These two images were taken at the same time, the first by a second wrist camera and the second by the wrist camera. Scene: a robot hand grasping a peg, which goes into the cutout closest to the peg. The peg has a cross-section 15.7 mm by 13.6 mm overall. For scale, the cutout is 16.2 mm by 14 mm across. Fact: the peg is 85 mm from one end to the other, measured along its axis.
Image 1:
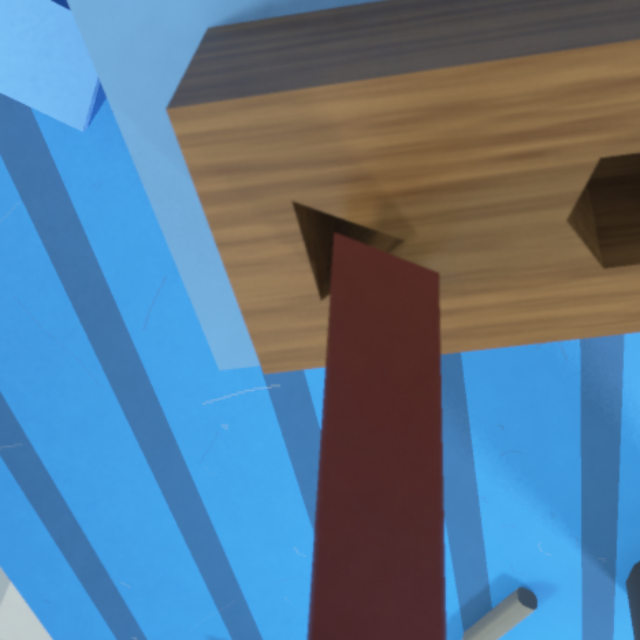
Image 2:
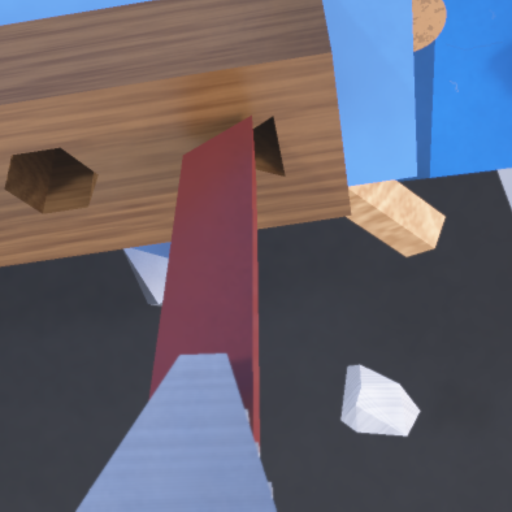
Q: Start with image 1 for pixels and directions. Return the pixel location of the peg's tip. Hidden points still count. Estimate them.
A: [374, 274]

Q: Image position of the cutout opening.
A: [339, 249]

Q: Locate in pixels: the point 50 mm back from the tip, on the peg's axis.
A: [363, 602]

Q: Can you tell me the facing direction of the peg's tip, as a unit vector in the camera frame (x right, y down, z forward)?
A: [-0.02, -0.84, 0.54]

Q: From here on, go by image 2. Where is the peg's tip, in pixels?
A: [230, 152]

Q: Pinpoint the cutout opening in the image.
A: [256, 150]

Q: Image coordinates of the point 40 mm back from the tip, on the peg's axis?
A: [224, 290]

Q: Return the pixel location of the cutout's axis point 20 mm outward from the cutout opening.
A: [260, 226]

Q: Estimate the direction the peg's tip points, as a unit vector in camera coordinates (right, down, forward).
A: [-0.03, -0.56, 0.83]

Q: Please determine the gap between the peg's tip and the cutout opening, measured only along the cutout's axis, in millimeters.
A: 3 mm

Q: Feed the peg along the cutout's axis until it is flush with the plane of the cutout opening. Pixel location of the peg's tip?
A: [230, 143]

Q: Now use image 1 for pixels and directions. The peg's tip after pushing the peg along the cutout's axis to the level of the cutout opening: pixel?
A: [375, 263]

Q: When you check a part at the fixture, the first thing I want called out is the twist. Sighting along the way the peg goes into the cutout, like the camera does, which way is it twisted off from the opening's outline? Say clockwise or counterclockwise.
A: clockwise

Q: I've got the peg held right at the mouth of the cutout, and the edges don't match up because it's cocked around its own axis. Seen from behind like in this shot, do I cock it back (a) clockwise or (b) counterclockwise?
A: b

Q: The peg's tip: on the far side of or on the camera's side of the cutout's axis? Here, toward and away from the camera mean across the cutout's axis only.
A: far side

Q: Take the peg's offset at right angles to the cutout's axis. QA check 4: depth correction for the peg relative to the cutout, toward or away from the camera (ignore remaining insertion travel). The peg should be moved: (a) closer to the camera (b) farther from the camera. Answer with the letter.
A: a

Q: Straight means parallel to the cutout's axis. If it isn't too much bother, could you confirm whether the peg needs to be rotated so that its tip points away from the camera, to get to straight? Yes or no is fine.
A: Yes

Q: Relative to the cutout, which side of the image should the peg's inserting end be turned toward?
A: Right

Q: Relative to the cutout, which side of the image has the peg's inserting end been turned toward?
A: Left

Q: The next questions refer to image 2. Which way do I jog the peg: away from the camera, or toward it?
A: away

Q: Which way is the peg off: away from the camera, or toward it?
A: toward
